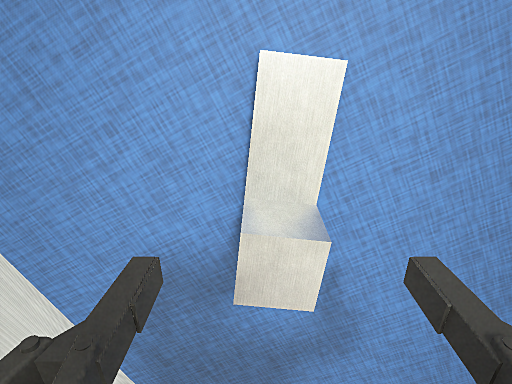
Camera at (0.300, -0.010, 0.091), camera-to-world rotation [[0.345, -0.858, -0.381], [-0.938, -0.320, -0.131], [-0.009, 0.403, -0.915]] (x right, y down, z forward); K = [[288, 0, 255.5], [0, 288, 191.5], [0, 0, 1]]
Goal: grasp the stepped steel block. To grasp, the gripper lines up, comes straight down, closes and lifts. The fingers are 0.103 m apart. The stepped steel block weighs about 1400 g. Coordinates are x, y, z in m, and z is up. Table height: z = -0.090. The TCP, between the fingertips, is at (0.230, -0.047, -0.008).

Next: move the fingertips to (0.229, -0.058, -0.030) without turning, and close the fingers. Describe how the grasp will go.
The fingers miss it, and close on air.
